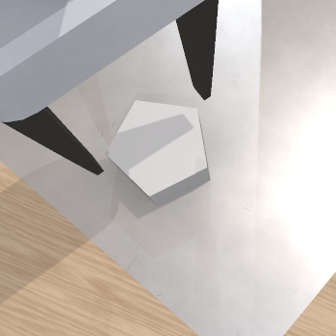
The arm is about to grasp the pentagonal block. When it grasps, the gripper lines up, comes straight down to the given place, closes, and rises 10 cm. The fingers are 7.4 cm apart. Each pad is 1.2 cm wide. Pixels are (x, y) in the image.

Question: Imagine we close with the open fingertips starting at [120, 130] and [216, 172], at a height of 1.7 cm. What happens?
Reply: It's held firmly, and lifts cleanly.
